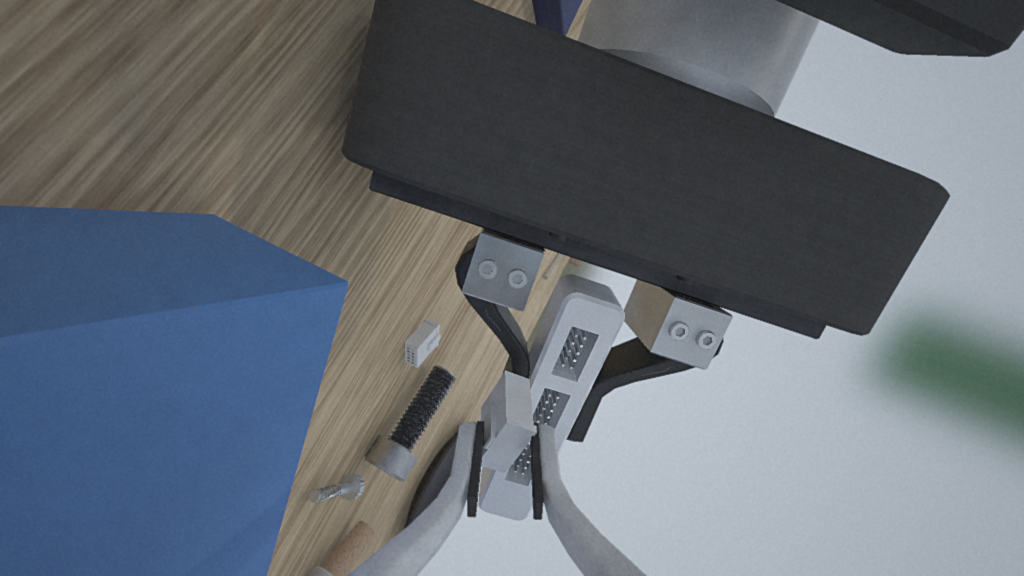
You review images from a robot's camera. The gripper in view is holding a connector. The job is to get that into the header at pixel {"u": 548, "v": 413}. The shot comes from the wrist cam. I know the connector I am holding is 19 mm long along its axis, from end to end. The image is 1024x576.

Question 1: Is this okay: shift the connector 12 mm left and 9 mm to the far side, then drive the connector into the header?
Not yet. That move goes the wrong way. Tilt the connector's tail end 10° to the near side, pivoting on its leading end. Roll it 8° counterclockwise, as seen from its tail end. Move the connector 12 mm right and 9 mm to the far side. Then slide it straight in.
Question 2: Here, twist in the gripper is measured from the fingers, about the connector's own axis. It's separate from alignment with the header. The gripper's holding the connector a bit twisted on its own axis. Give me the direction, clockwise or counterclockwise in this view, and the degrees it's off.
Clockwise, 25°
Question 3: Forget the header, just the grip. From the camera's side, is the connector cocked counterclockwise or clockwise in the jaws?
clockwise
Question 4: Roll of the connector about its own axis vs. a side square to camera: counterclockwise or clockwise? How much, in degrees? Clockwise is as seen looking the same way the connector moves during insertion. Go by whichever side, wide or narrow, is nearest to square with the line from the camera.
Clockwise, 27°
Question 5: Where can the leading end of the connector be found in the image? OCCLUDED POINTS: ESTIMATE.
[504, 392]
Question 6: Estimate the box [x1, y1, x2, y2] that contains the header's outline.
[526, 387, 570, 437]
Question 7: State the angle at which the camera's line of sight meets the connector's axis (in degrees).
45°
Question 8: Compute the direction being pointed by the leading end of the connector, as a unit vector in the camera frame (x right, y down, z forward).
[-0.02, -0.53, 0.85]
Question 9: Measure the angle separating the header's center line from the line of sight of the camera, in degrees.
37°
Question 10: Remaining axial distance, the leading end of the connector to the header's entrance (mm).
3 mm
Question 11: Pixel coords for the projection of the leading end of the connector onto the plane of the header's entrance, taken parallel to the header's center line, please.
[505, 387]
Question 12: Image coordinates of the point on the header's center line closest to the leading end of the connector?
[548, 418]
